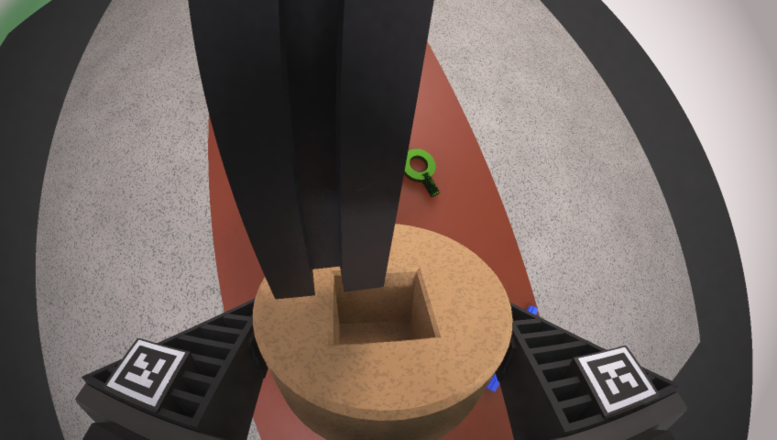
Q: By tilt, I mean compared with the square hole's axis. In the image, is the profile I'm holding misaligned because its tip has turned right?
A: No
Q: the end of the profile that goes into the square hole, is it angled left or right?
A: left
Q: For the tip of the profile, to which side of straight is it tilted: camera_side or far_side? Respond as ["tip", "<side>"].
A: ["tip", "far_side"]
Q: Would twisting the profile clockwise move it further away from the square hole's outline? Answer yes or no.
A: No
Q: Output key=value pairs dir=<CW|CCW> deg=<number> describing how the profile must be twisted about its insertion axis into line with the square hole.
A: dir=CW deg=7
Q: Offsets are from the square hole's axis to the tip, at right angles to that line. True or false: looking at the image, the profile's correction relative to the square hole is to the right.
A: True
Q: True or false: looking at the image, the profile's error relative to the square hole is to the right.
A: False
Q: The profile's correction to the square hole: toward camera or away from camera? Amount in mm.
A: Toward camera, 2.4 mm.
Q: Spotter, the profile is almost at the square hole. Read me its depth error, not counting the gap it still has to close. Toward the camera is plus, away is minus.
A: -2.4 mm
